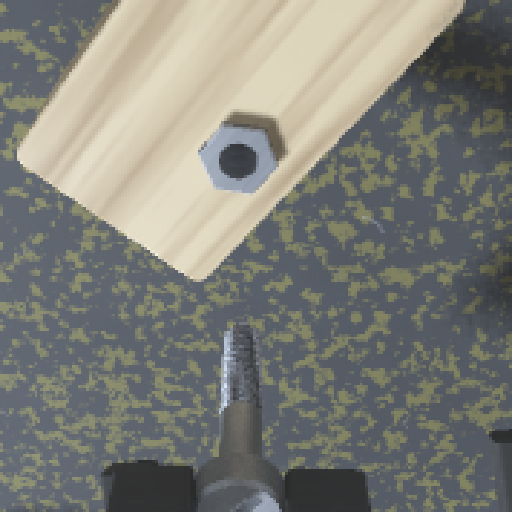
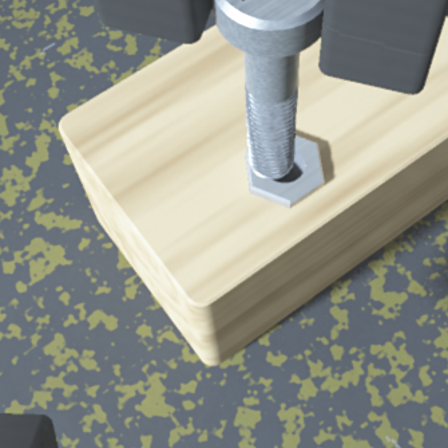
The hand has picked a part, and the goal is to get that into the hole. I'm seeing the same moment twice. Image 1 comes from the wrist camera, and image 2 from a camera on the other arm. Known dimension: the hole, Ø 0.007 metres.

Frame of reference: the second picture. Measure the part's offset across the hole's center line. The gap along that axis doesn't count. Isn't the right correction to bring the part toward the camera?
No
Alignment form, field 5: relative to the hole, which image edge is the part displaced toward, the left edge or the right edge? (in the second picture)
Left edge
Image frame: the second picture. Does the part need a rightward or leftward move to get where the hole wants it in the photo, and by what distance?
Rightward, 2.0 mm
